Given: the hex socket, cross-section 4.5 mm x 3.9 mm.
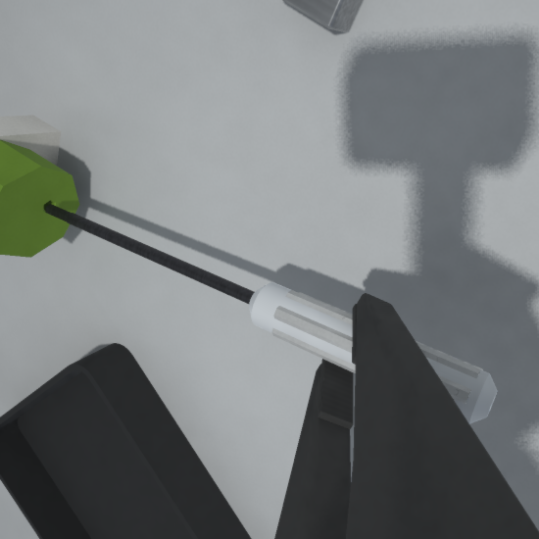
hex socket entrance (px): (49, 206)
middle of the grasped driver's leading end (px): (49, 208)
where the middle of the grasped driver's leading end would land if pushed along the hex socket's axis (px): (44, 205)
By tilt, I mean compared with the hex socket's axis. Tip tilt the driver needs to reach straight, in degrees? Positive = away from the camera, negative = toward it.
-8°
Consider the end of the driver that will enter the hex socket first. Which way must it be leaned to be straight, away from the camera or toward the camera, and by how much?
Toward the camera, 8°
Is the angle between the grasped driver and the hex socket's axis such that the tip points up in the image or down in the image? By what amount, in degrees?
down, 7°
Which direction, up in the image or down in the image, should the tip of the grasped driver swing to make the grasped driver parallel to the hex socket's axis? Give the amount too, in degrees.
up, 7°
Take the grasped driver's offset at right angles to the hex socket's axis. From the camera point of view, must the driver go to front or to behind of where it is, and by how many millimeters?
To behind, 2 mm
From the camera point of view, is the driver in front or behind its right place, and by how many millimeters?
In front, 2 mm
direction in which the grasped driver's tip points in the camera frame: [-0.87, -0.34, 0.34]
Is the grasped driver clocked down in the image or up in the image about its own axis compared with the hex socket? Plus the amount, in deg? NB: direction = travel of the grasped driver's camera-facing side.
Can't tell exactly from this view: somewhere between 10° up and 18° down. I'd look again from closer, or from another side.
